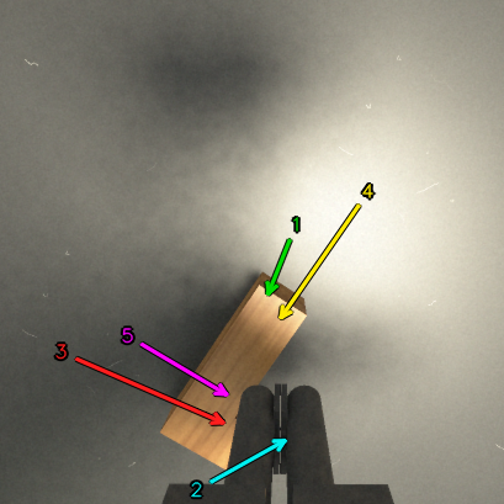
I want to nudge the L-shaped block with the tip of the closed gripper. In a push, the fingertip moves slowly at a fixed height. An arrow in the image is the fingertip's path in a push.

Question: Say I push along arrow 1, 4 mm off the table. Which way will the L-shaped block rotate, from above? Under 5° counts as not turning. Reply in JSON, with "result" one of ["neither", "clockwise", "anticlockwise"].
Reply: {"result": "neither"}
